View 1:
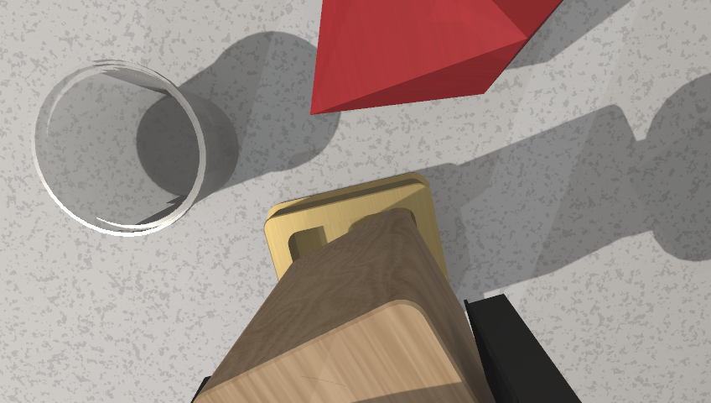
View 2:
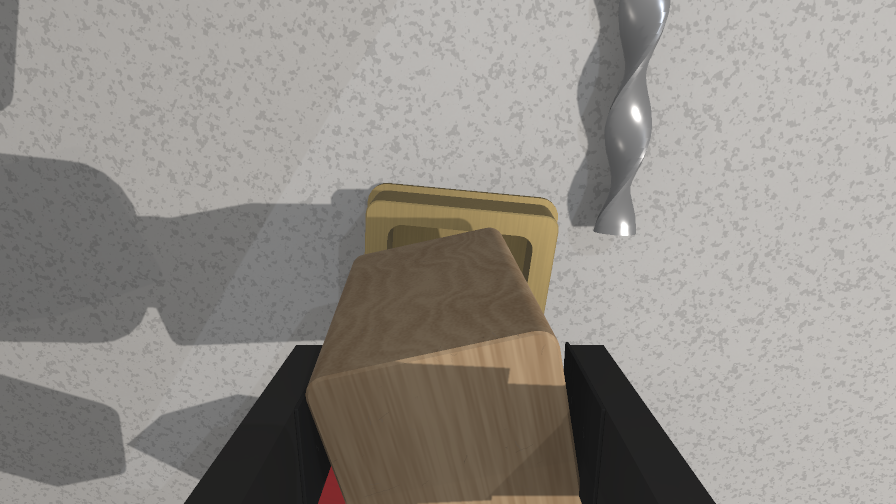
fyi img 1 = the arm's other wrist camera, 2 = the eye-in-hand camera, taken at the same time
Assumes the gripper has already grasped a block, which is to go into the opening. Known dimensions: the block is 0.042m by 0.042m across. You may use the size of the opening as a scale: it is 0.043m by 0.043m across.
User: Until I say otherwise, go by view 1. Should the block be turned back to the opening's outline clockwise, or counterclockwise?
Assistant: clockwise
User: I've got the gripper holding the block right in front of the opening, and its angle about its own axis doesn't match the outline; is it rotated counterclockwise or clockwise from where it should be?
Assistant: It's rotated 17° counterclockwise from where it should be.
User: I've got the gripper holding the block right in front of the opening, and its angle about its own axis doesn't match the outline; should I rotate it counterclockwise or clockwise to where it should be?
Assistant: Rotate it 17° clockwise.
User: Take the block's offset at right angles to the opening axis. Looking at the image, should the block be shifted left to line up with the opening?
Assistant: Yes
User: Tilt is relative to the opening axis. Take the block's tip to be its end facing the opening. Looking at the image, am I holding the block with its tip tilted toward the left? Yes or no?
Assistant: No
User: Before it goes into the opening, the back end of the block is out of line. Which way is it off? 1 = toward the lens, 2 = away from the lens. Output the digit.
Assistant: 2
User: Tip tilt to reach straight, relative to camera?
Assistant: 2° away from the camera.
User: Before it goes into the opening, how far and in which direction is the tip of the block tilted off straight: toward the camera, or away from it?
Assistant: 2° toward the camera
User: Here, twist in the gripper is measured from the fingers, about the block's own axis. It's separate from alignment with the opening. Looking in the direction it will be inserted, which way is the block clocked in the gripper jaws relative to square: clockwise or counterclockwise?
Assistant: Counterclockwise
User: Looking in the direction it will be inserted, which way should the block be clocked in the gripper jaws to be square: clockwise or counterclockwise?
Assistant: Clockwise
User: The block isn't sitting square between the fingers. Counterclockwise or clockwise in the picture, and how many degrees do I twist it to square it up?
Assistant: Clockwise, 12°
